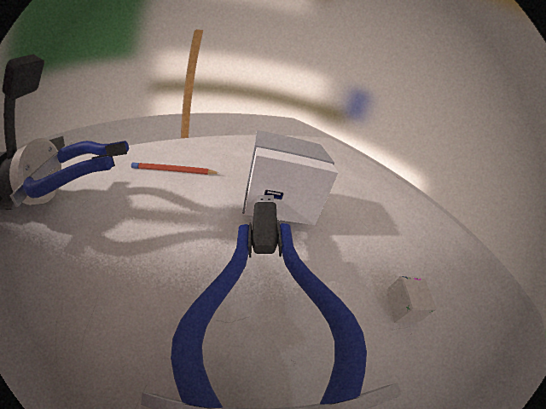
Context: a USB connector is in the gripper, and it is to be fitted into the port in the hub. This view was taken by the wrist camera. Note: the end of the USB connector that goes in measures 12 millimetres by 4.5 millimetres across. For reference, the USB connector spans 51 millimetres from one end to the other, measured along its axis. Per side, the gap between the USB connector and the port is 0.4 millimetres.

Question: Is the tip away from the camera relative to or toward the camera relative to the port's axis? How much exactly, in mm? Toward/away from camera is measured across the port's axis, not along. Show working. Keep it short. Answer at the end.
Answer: Tip at (265, 197), port at (273, 194)
Gap along the axis ≈ 0.5 mm
Pushed straight in, it lands at (265, 197)
Its miss has a component of 2.1 px away from the camera
Scale that way ≈ 1.12 px/mm
Offset = 2.1 / 1.12 = 1.9 mm
So: away, 1.9 mm
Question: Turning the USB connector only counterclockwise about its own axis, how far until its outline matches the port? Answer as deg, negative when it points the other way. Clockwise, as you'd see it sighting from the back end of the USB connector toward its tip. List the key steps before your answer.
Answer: Across its tip, its midline runs from (257, 197) to (273, 197)
Matched to the port, that would run from (257, 196) to (273, 199)
So it's rolled about 12° counterclockwise
So: -12
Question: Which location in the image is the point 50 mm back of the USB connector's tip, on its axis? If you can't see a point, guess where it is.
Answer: (264, 247)
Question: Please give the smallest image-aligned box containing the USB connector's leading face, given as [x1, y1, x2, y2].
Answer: [257, 195, 273, 200]
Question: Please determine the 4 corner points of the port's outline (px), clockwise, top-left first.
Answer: (266, 190), (282, 193), (281, 199), (264, 196)
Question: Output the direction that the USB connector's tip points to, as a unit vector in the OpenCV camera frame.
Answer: [-0.02, -0.59, 0.80]
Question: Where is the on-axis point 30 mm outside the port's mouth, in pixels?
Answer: (275, 221)
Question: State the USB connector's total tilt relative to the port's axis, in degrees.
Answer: 2 degrees
